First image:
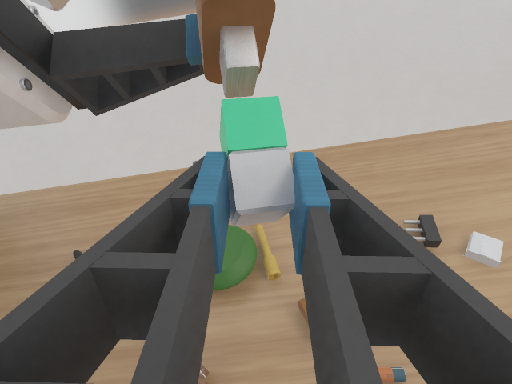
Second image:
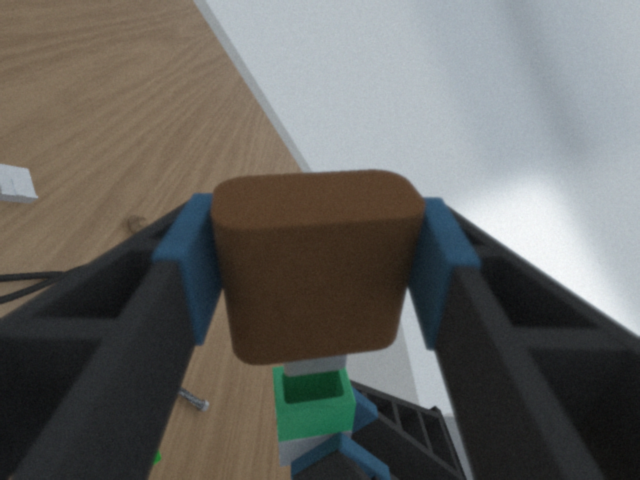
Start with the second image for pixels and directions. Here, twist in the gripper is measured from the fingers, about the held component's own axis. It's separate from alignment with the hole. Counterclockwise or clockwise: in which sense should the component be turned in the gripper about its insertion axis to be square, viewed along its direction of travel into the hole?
Clockwise
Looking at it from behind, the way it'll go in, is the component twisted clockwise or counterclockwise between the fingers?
counterclockwise
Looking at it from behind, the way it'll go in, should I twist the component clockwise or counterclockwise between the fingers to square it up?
clockwise
